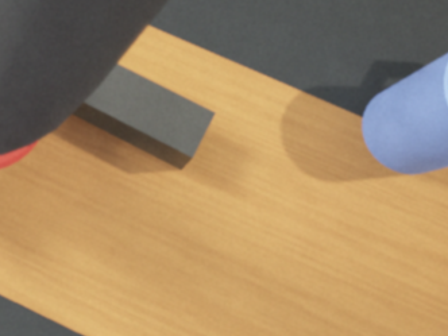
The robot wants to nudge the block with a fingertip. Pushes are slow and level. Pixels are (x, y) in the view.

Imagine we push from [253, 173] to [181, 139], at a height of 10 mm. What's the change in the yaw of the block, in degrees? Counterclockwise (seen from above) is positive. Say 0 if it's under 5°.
0
